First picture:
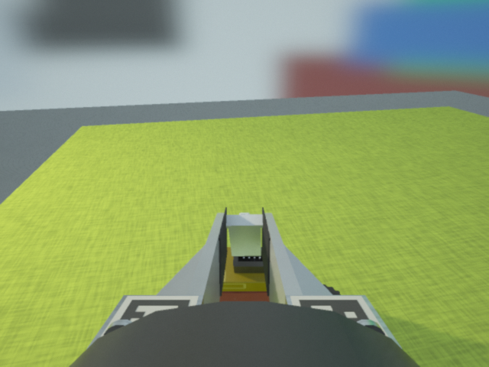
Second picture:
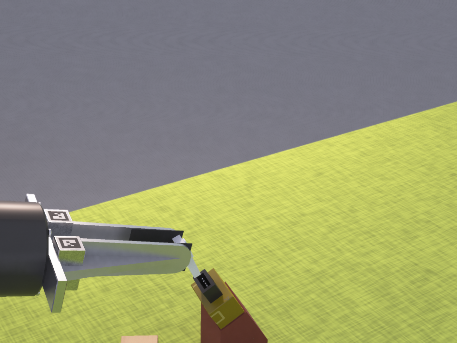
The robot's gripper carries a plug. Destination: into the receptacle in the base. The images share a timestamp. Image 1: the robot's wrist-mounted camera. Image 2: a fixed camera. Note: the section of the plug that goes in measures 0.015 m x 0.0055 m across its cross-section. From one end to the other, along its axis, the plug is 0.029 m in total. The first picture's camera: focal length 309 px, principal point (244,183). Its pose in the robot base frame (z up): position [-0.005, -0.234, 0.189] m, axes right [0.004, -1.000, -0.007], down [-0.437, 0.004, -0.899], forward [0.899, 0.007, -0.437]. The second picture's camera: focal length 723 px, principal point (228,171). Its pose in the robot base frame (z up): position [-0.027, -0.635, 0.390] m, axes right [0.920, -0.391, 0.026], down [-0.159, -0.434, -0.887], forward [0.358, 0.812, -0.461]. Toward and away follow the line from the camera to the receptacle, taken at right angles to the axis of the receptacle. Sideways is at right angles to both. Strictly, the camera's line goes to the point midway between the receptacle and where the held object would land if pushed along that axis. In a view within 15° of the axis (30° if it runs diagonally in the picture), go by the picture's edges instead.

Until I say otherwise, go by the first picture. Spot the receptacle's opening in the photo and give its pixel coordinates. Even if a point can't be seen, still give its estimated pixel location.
(251,256)
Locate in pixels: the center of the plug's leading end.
(246,251)
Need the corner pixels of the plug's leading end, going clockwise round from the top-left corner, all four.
(232,247), (260,246), (260,256), (231,256)
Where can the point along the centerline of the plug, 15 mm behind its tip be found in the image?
(245,236)
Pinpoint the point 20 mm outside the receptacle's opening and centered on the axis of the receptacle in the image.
(252,242)
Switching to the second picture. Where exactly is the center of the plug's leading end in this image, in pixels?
(194,270)
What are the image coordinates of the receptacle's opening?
(203,280)
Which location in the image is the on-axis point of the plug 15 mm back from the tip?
(186,256)
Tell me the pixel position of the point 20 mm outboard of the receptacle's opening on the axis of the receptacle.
(190,264)
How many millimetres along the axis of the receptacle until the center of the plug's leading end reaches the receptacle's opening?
10.3 mm
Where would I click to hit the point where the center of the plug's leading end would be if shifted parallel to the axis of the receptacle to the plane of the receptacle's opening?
(200,279)
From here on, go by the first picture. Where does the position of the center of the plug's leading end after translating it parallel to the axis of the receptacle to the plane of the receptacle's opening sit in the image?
(246,258)
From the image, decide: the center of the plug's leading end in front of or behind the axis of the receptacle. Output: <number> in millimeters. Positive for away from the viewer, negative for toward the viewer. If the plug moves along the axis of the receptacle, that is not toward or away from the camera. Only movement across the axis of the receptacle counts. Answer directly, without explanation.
-1.1
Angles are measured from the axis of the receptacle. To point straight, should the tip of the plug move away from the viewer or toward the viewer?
away
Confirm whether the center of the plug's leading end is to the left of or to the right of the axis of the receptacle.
left
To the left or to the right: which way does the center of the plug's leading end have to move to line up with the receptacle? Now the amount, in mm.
3.0 mm right
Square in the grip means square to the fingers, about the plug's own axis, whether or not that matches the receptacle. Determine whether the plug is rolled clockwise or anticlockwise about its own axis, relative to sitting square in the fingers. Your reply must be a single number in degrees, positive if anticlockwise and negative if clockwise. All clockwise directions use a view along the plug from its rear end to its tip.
0
